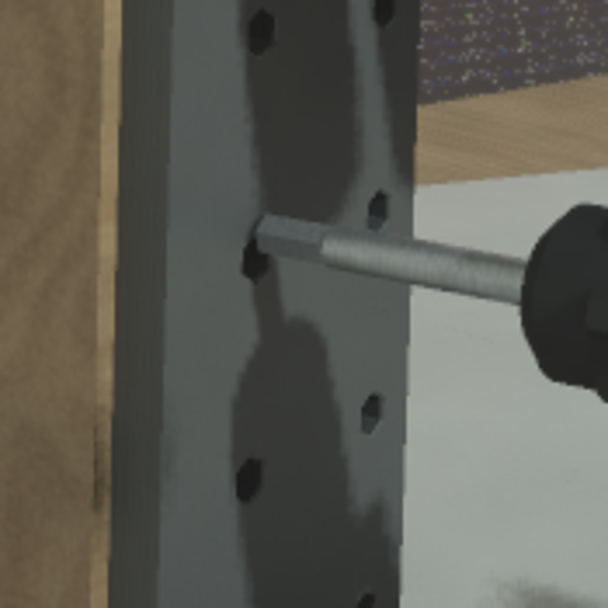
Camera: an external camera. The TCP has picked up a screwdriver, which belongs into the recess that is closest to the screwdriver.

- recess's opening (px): [256, 257]
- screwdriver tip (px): [265, 233]
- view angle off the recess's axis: 55°
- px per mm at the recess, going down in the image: 8.4
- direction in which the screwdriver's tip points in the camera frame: [-0.89, -0.07, 0.46]
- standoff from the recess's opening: 1 mm
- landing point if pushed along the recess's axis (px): [258, 231]
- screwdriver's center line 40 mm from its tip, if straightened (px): [554, 290]
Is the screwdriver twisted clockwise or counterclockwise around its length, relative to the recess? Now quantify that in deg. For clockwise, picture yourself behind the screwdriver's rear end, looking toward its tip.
Hard to tell from this view: probably between 5° counterclockwise and 38° counterclockwise. I'd look again from closer, or from another side.
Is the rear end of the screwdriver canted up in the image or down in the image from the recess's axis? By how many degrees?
0°
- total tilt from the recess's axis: 1°
